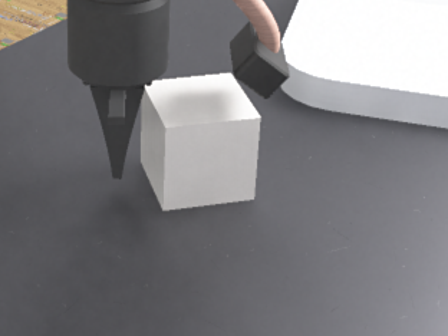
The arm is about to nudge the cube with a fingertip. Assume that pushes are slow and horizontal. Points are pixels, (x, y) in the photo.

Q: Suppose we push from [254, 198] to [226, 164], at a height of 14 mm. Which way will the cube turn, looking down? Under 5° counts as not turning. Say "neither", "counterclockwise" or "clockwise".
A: counterclockwise
